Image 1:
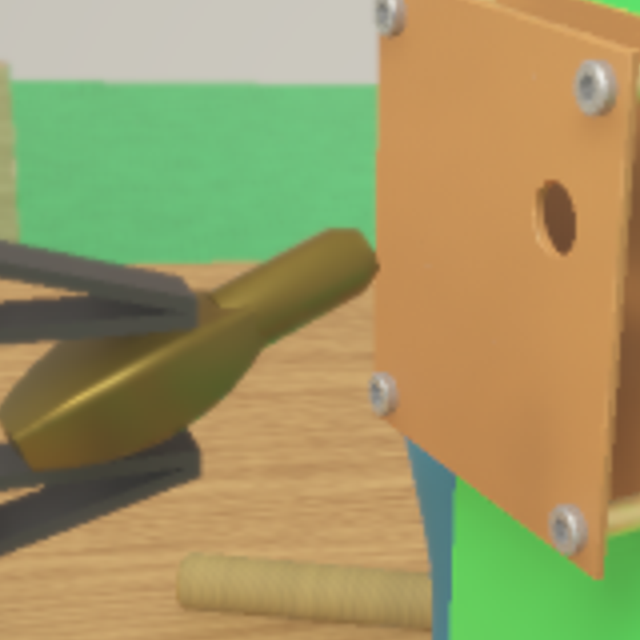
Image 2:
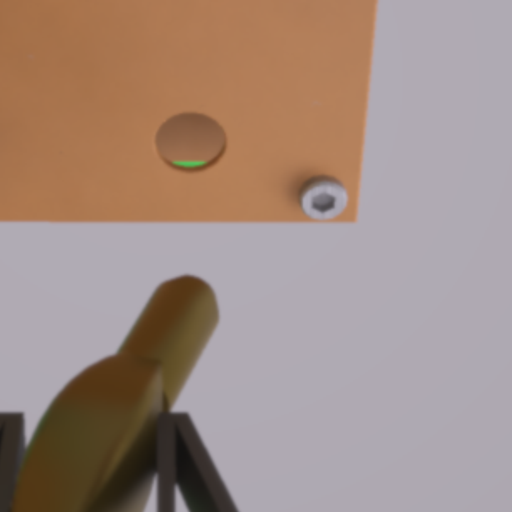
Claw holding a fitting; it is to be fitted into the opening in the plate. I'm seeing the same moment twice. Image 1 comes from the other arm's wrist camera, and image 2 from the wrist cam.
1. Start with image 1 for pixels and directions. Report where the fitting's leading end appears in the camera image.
[364, 250]
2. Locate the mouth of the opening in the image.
[554, 219]
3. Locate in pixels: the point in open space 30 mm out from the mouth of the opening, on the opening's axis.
[343, 244]
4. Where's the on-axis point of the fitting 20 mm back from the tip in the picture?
[216, 331]
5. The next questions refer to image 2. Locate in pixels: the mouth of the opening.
[189, 143]
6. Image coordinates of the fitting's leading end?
[193, 294]
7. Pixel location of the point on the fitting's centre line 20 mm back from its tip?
[130, 403]
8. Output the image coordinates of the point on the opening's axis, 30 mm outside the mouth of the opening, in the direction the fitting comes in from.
[193, 280]
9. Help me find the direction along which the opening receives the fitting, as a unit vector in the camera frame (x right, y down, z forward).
[0.00, -0.52, 0.85]
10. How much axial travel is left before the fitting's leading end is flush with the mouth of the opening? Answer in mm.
29 mm
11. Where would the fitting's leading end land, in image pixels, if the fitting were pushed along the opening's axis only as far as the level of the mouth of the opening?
[189, 161]
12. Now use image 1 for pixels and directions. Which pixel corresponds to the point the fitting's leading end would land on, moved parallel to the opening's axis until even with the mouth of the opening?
[567, 225]
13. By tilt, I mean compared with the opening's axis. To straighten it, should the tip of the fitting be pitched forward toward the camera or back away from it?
The tip should be pitched back away from the camera.
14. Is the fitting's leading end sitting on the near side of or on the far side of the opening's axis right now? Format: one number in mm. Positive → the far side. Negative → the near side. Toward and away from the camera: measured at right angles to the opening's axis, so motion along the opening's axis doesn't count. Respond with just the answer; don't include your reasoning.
-3
